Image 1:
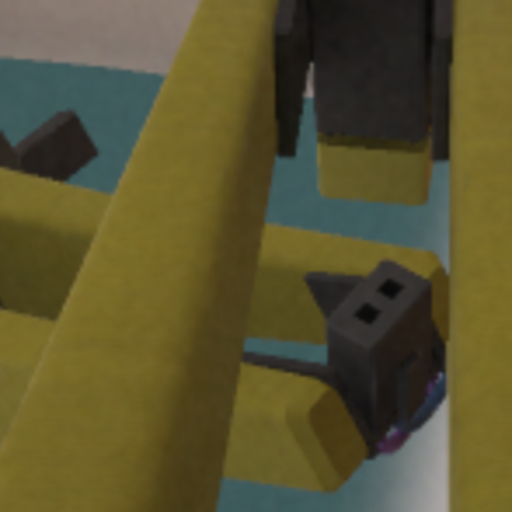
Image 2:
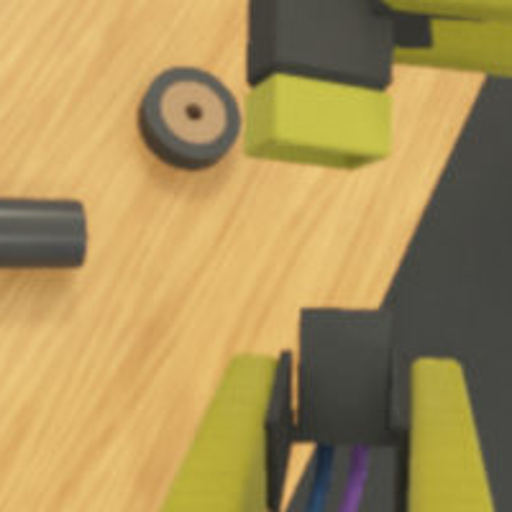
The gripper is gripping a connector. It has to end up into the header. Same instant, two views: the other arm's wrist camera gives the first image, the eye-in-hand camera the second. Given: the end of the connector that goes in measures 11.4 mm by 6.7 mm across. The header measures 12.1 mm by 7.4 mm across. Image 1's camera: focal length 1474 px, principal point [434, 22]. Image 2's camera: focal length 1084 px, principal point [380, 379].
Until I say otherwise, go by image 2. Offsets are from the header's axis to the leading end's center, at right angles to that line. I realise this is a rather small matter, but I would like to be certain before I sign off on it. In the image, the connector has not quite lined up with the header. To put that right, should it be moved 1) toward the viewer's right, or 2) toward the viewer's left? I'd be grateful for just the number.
2

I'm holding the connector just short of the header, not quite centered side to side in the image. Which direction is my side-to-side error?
Rightward.

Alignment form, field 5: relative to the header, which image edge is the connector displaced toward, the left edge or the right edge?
Right edge

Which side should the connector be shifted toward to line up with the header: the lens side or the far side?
the lens side
